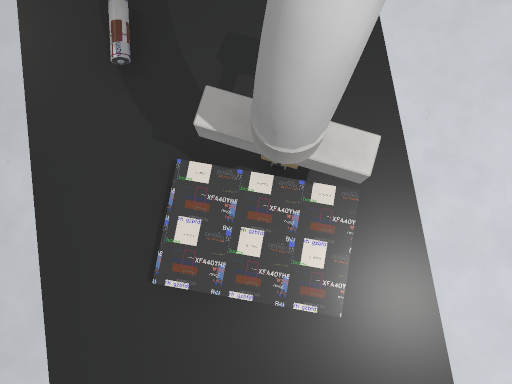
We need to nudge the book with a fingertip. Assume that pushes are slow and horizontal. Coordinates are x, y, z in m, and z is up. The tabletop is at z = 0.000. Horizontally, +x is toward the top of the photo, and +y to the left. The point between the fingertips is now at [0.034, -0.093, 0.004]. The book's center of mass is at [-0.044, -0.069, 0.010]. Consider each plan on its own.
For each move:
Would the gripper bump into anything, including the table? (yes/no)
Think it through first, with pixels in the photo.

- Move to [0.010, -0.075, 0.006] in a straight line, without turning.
Path of the gripper's tip: [279, 163] to [262, 185]
Height above the table: 0.004 m to 0.006 m
After 0.010 m, a finger hits the book at [277, 176].
Answer: yes

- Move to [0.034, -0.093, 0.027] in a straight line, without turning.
Path of the gripper's tip: [279, 163] to [280, 159]
Height above the table: 0.004 m to 0.027 m
Nothing is in the way.
Answer: no

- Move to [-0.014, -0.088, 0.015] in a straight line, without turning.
Path of the gripper's tip: [279, 163] to [275, 207]
Height above the table: 0.004 m to 0.015 m
After 0.010 m, a finger hits the book at [282, 177].
Answer: yes

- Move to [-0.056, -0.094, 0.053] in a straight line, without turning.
Path of the gripper's tip: [279, 163] to [283, 247]
Height above the table: 0.004 m to 0.053 m
After 0.010 m, a finger hits the book at [283, 177].
Answer: yes
